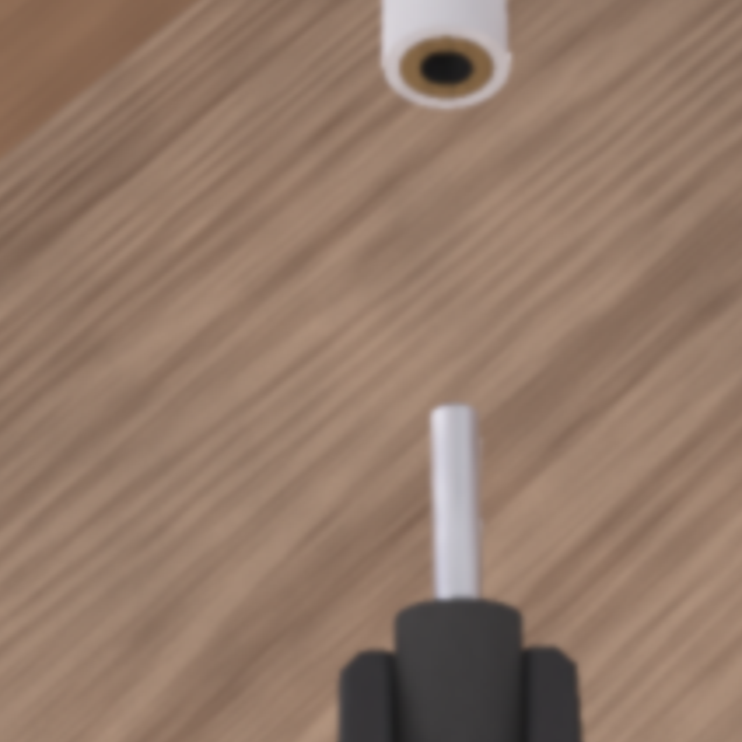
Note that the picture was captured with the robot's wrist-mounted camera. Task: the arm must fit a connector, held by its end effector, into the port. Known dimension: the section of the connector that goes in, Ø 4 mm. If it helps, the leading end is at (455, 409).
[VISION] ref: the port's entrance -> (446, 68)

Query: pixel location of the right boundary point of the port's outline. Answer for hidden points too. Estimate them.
(474, 67)
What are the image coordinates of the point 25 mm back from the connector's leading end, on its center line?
(459, 705)
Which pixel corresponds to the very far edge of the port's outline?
(447, 86)
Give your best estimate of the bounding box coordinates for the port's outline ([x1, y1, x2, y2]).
[419, 49, 473, 85]
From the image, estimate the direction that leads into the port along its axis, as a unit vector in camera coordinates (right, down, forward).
[-0.04, -0.93, 0.37]
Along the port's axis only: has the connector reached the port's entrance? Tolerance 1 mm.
No
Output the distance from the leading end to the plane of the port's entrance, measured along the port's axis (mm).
24 mm
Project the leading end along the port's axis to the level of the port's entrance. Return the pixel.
(448, 159)
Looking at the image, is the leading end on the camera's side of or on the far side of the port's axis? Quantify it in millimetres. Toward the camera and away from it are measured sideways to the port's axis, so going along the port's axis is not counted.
Far side, 12 mm
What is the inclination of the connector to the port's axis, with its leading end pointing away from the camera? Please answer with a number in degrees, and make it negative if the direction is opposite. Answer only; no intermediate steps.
-2
